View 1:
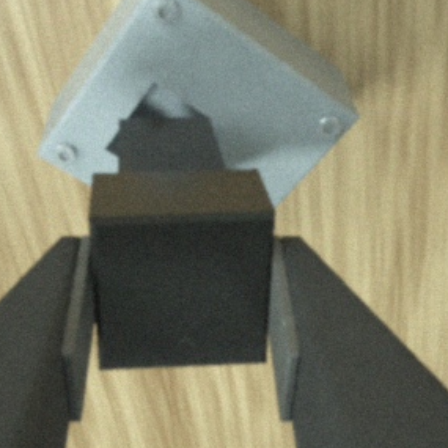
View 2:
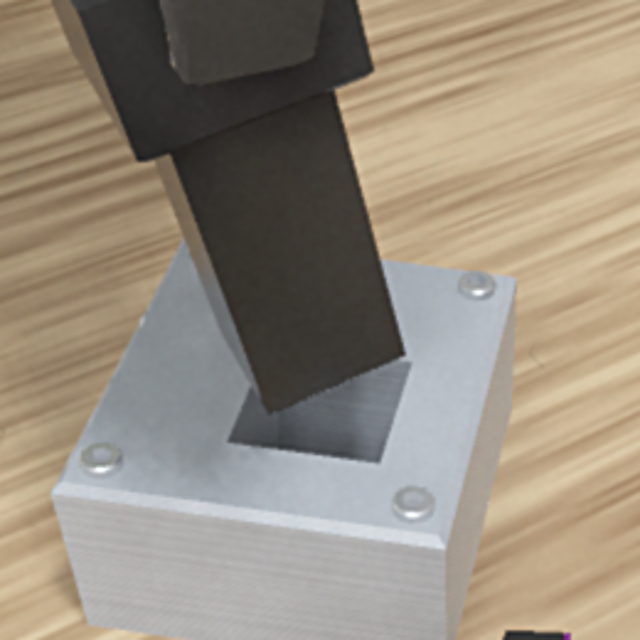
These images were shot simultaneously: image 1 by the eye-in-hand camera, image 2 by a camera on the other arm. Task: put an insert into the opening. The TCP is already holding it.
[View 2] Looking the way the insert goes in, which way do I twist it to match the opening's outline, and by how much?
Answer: Clockwise, 35°
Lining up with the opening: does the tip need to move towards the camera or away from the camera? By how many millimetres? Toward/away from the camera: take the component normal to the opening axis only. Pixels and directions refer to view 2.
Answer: Away, 0.3 mm
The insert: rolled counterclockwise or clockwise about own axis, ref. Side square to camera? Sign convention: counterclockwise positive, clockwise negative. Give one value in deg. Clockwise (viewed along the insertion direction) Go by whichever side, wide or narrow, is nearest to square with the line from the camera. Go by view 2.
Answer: 9
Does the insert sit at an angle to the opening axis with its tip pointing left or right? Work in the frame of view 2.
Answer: Right
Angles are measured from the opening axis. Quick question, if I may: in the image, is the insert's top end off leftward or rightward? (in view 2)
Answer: It is off 10° leftward.
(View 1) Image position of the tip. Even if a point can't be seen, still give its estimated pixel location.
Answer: [164, 158]
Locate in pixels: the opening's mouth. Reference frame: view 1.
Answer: [165, 140]
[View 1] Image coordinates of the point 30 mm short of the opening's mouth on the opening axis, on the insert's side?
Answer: [163, 207]
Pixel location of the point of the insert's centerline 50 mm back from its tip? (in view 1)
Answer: [177, 256]
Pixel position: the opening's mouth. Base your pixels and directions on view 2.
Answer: [322, 400]
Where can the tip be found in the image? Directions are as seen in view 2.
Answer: [313, 349]
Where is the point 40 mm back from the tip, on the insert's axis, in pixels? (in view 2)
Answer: [231, 100]
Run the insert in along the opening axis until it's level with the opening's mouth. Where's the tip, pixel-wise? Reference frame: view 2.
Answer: [318, 402]
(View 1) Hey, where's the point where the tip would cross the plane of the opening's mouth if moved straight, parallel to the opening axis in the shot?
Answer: [165, 137]
